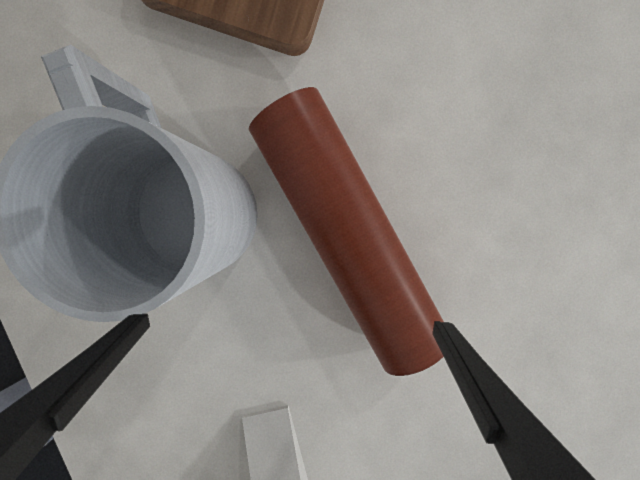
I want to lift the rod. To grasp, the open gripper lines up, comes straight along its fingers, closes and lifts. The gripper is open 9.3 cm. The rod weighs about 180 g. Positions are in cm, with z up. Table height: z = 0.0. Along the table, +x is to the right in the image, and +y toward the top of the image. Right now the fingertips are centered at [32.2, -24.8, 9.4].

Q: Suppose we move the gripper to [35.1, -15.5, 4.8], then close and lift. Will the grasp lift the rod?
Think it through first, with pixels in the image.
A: Open fingertips: [259, 80] and [470, 84]
Their height above the table: 4.8 cm
Way in: clear.
Between the pads: nothing. They close 1.0 cm short of it.
Answer: No

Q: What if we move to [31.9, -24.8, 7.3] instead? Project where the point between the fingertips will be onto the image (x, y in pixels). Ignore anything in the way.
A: [288, 305]

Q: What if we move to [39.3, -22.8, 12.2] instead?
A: [578, 281]

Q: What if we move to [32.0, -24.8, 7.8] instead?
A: [287, 308]

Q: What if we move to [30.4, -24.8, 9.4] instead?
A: [234, 323]

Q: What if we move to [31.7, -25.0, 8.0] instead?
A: [279, 315]

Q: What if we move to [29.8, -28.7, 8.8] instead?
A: [225, 424]

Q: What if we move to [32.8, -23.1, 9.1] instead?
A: [309, 271]

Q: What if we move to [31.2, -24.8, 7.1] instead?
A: [271, 303]
